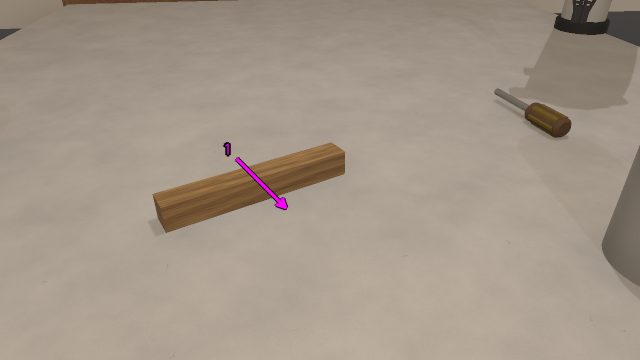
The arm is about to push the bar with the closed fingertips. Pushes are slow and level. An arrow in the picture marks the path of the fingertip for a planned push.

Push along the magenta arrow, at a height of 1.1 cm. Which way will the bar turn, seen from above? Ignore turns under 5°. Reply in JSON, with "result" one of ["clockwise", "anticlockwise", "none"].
{"result": "clockwise"}

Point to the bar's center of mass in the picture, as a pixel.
(257, 183)
